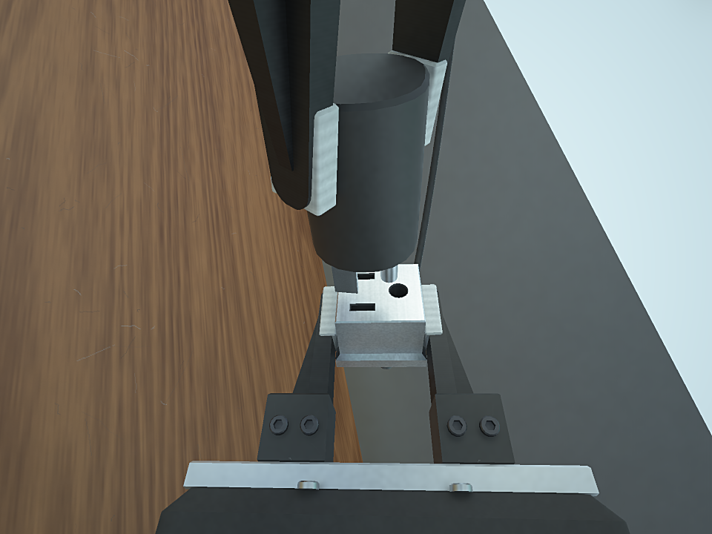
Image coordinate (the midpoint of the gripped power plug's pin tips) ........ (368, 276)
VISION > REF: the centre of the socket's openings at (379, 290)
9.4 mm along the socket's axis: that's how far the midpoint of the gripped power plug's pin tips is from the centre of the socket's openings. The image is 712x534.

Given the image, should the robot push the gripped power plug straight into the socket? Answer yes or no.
No. Turn the gripped power plug 7° counterclockwise, as seen from its back end. Shift the gripped power plug 3 mm right and 3 mm away from the camera. Then guide it straight in.
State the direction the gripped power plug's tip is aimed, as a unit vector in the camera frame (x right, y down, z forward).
[0.06, 0.71, 0.70]
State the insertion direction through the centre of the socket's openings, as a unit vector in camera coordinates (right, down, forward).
[0.06, 0.71, 0.70]
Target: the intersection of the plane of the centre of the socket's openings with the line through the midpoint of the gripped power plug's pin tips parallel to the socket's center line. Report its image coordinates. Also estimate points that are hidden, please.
(369, 297)
